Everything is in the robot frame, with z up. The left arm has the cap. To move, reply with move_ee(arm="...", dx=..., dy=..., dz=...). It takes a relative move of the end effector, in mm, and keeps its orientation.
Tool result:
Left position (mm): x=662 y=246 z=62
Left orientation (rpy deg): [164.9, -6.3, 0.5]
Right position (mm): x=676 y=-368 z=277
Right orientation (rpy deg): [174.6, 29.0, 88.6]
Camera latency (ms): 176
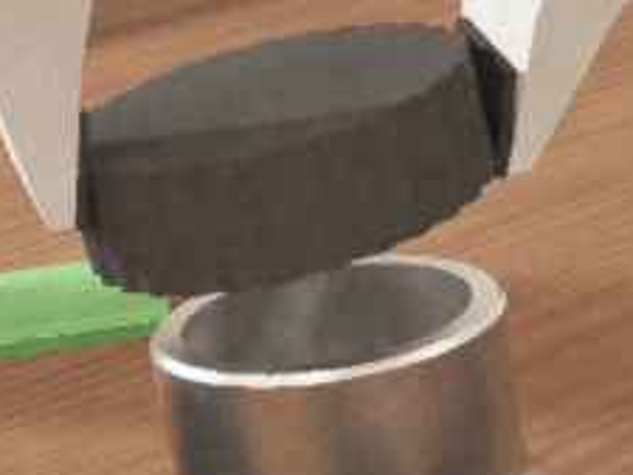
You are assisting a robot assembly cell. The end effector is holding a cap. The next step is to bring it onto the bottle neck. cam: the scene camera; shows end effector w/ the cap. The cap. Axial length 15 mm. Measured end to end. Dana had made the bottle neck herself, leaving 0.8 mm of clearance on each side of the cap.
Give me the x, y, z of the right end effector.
x=676 y=-368 z=277
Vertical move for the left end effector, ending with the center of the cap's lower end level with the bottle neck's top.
move_ee(arm="left", dx=0, dy=0, dz=-11)
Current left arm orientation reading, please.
[164.9, -6.3, 0.5]
